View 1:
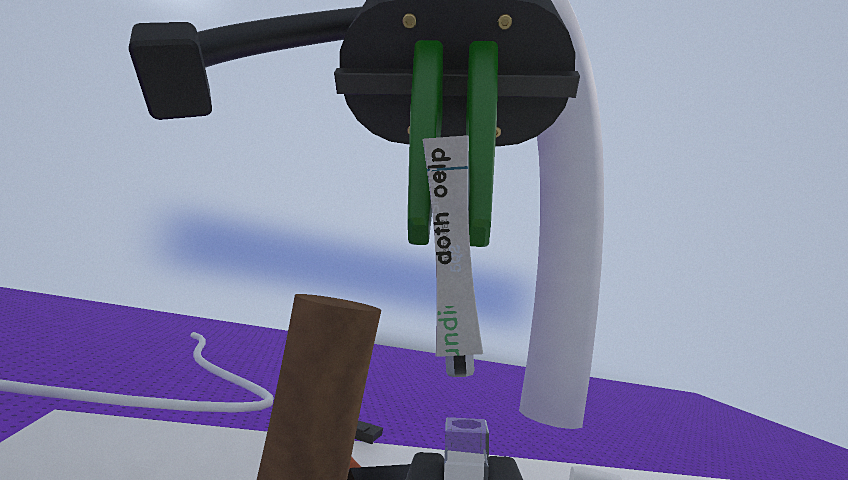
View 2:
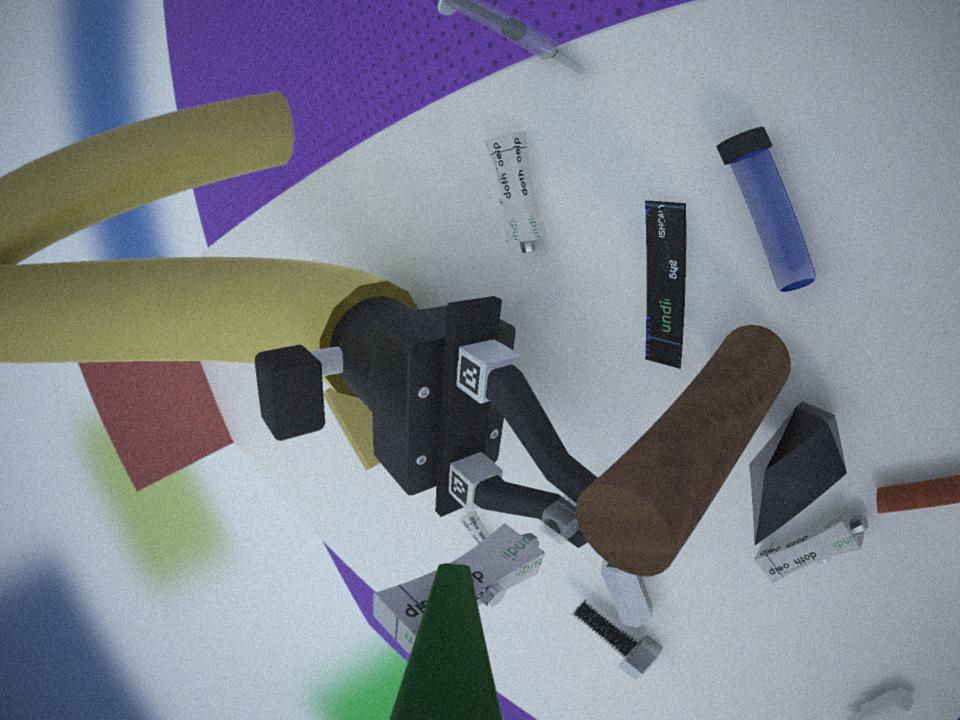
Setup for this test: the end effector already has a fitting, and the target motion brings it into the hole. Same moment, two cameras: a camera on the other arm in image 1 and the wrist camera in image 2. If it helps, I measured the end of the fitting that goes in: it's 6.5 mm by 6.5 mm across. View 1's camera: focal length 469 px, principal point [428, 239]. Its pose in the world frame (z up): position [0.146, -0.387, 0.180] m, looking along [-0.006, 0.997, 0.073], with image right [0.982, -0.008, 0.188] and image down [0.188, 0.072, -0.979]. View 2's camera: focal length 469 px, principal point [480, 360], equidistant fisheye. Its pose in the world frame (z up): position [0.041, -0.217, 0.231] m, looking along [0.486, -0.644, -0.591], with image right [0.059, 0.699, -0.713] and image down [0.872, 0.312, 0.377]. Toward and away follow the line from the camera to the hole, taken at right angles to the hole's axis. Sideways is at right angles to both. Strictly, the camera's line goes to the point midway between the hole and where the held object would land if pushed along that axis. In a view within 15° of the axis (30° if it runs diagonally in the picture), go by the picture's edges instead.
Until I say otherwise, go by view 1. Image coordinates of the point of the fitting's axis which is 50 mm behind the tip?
[446, 162]
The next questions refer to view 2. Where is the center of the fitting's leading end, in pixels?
[532, 541]
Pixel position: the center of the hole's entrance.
[552, 528]
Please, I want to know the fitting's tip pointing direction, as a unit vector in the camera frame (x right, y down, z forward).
[0.70, -0.15, 0.70]
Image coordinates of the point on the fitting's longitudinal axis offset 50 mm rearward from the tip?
[404, 619]
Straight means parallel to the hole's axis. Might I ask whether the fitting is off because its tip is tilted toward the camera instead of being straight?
No
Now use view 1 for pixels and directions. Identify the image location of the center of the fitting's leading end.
[460, 374]
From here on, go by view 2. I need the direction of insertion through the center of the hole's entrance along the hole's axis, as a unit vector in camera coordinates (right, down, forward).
[0.71, -0.24, 0.67]
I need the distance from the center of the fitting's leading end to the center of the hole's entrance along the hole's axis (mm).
11.0 mm
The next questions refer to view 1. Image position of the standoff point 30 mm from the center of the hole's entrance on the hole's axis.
[470, 291]
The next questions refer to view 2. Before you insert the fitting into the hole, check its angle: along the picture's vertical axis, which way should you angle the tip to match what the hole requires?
Up
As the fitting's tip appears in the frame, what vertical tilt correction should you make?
Tip tilted up
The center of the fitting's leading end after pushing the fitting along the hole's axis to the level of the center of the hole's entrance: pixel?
[553, 524]
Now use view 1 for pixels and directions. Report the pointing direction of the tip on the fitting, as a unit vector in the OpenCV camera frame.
[0.06, 0.99, -0.08]
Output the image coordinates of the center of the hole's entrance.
[466, 423]
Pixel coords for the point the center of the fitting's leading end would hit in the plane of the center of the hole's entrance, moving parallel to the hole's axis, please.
[459, 423]
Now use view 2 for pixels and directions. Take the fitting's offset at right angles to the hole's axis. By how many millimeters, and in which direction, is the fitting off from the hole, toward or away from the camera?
1.6 mm toward the camera
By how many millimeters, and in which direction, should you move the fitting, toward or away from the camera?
1.6 mm away from the camera
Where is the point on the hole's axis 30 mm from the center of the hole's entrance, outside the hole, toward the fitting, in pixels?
[488, 575]
